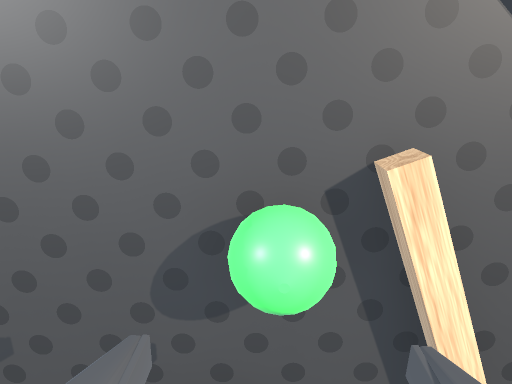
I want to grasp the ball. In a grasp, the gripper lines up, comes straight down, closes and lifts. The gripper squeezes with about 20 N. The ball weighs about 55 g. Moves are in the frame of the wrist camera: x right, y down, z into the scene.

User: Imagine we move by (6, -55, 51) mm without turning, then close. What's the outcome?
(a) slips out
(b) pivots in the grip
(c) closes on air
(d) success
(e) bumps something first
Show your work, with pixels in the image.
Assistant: Open fingertips: (196, 187) and (374, 192)
Their height above the table: 32 mm
Way in: clear.
Between the pads: nothing. They close 5 mm to the side of it.
Answer: c

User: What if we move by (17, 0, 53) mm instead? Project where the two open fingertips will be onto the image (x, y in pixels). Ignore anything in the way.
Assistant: (218, 300) and (394, 306)
